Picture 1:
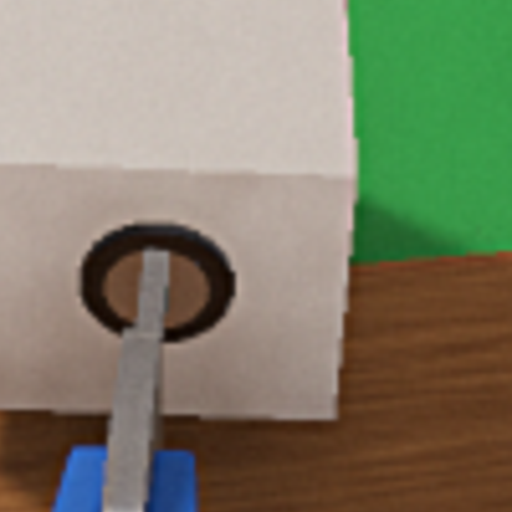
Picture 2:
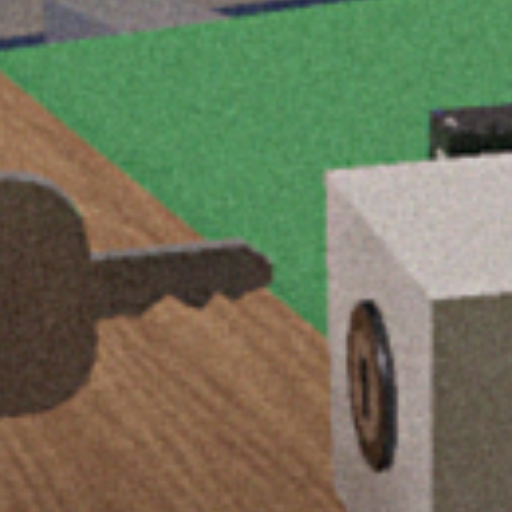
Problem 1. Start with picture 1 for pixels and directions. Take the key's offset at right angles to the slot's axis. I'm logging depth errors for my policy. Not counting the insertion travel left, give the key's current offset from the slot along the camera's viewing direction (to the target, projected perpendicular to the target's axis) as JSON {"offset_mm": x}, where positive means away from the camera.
{"offset_mm": -15.5}

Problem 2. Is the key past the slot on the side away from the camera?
No
